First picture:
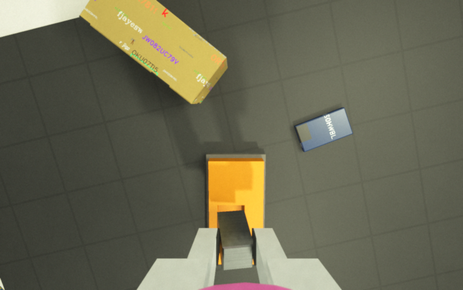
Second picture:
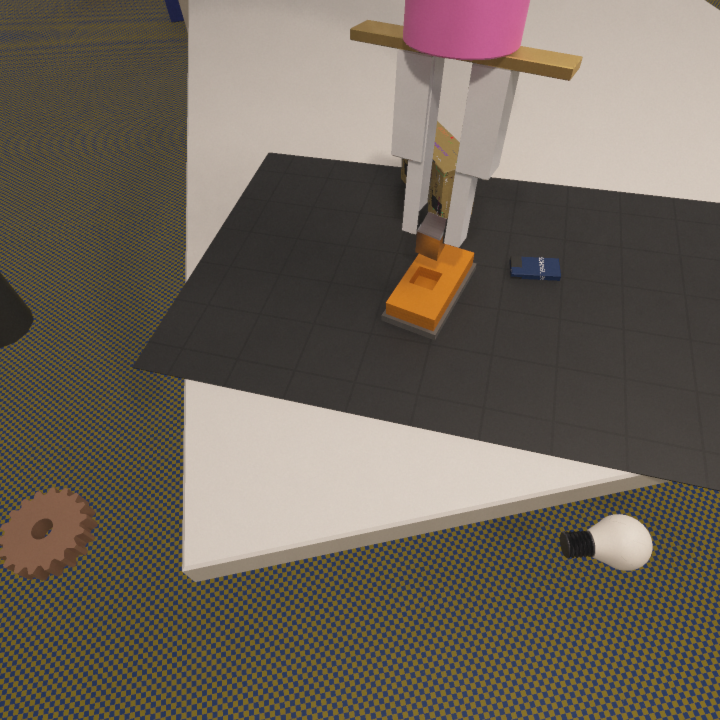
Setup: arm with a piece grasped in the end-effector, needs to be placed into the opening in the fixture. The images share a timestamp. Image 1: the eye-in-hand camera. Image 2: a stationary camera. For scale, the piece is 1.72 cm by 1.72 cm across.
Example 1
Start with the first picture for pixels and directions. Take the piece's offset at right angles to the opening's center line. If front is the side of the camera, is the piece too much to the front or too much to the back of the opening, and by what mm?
Too much to the front, 7.8 mm.

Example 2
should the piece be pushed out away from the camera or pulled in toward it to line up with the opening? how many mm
pushed out away from the camera, 7.8 mm

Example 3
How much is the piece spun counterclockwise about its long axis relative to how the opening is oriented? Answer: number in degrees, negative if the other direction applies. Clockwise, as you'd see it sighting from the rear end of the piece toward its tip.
0

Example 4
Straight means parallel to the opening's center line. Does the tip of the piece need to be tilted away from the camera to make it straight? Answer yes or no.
yes

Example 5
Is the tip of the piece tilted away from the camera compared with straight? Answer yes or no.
no

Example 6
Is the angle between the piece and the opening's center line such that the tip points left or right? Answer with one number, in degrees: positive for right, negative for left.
-8

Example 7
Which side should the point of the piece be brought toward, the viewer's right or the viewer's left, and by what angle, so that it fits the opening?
The viewer's right, 8°
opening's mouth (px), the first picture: (231, 218)
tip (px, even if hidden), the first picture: (230, 221)
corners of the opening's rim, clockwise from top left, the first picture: (217, 205), (244, 205), (244, 231), (217, 231)
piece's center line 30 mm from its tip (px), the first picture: (237, 257)
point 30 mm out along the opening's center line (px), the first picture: (231, 236)
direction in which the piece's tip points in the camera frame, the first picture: [-0.14, -0.43, 0.89]
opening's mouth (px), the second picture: (425, 278)
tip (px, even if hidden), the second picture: (431, 247)
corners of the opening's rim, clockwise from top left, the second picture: (419, 266), (442, 273), (432, 290), (408, 282)
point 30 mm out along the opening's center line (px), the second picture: (427, 248)
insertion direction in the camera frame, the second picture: [0.05, 0.59, 0.81]
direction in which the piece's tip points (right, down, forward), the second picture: [0.07, 0.29, 0.96]
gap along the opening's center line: 24.0 mm
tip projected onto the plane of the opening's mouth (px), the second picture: (429, 271)
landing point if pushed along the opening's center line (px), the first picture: (230, 207)
